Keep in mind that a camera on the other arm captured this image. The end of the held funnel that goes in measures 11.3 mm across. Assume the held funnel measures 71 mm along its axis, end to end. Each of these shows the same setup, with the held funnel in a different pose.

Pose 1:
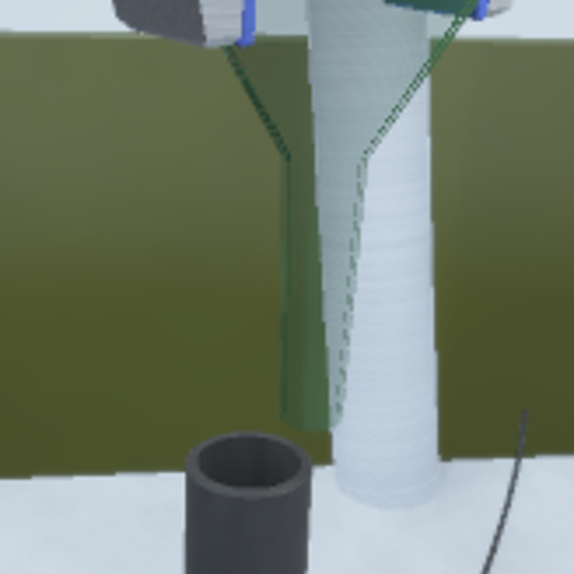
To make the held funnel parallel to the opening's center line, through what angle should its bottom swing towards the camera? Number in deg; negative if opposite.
0.0

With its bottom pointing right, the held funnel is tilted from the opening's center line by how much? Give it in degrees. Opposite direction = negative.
0.0

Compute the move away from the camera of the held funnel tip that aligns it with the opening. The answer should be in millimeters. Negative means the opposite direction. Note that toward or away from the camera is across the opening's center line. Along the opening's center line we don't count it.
-3.6
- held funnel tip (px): [310, 416]
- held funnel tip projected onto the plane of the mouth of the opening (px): [308, 451]

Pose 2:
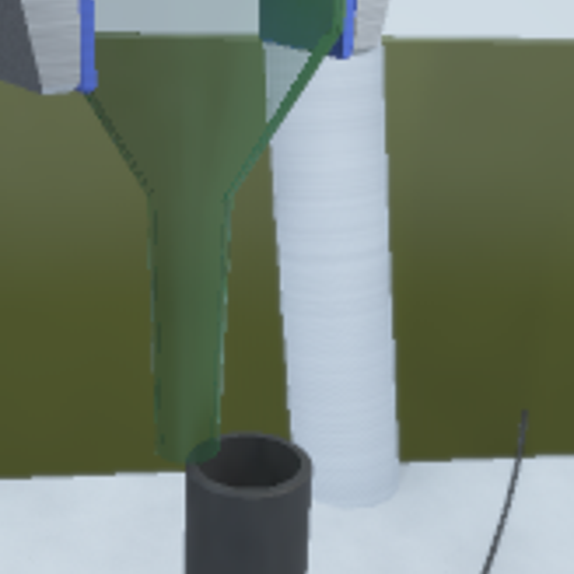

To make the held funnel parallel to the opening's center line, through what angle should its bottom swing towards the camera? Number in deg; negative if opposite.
0.3

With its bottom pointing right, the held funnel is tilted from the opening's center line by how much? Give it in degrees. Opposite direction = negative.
-0.2

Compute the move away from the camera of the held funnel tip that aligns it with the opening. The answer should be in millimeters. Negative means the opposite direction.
-3.2
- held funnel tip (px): [187, 448]
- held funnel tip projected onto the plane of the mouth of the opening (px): [187, 449]
